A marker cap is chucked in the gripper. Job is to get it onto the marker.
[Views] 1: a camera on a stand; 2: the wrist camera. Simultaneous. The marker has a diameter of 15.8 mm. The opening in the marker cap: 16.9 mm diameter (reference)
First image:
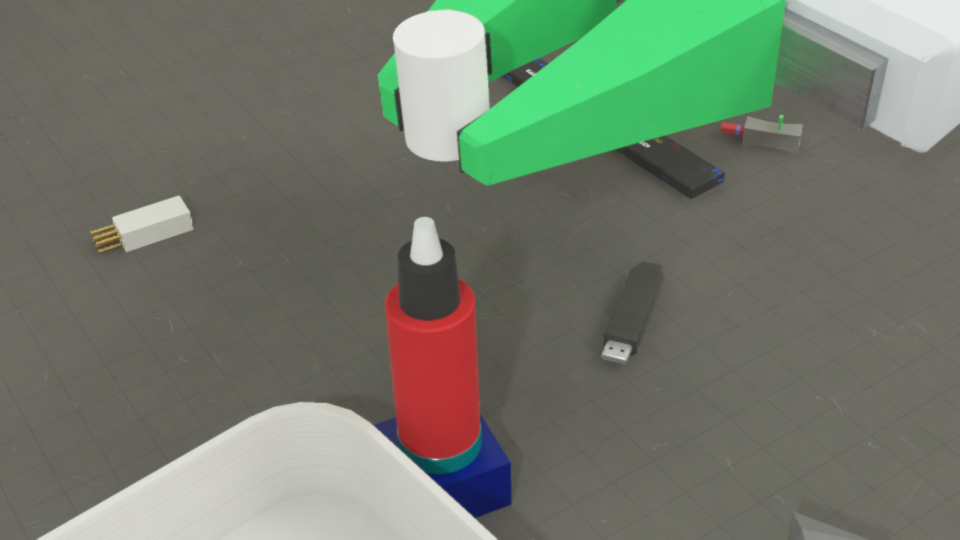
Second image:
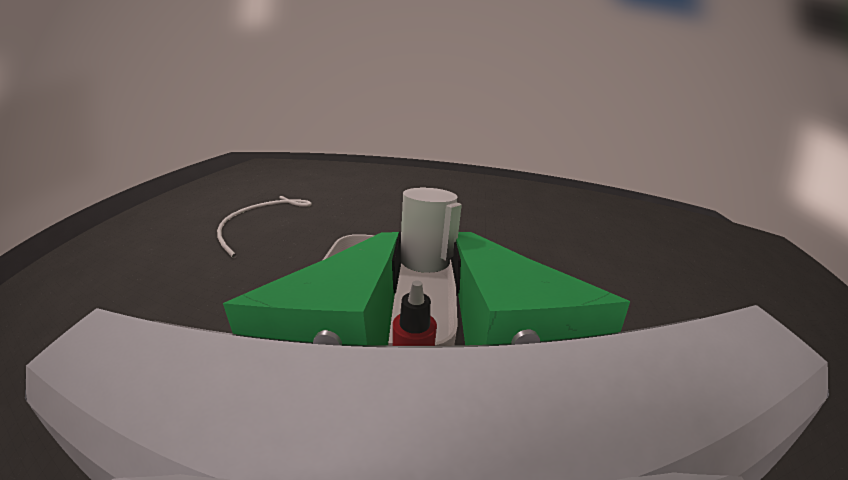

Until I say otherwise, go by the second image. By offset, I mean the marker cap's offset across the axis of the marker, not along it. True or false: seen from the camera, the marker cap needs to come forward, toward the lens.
False

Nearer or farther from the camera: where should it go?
farther

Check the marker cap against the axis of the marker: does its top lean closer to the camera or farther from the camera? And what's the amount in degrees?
2° farther

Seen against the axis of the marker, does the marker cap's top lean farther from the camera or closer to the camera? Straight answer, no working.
farther

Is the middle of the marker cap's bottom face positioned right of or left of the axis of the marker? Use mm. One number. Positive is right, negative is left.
2.7

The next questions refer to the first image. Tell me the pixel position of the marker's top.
(424,223)

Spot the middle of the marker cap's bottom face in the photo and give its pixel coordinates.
(448,136)

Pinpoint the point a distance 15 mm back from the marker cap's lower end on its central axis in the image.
(443,83)

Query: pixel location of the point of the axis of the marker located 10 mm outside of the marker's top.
(421,189)

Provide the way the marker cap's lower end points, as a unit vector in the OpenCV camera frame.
[0.06, 0.75, 0.65]

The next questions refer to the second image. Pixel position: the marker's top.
(417,283)

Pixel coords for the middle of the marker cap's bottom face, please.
(424,260)

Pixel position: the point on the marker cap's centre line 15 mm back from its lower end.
(427,226)

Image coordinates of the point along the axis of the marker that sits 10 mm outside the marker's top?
(418,264)

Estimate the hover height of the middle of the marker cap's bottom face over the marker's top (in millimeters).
18.4

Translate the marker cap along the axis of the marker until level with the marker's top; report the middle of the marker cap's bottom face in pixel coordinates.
(422,297)

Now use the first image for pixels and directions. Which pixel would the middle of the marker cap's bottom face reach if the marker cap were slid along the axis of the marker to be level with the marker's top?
(451,198)

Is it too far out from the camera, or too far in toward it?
Too far out from the camera, 9.2 mm.

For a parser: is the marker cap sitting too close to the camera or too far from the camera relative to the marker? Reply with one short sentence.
It is too far from the camera.
